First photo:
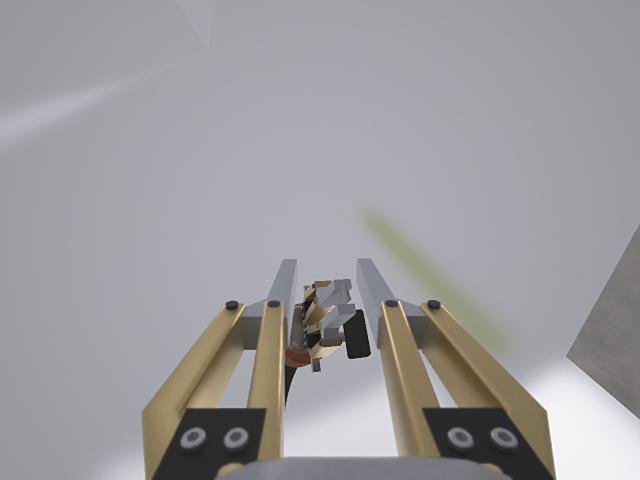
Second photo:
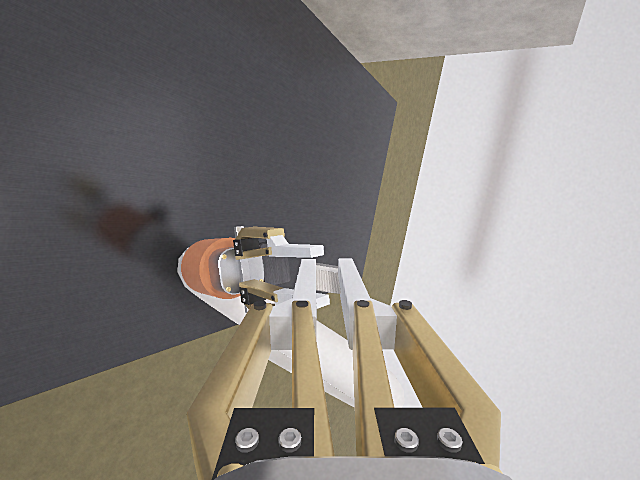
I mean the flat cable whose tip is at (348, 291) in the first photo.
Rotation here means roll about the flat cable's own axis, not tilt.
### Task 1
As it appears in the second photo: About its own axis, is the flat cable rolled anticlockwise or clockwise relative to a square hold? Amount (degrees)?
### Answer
Clockwise, 10.0 deg
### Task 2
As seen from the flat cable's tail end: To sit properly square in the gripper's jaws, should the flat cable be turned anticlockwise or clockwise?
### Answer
Anticlockwise
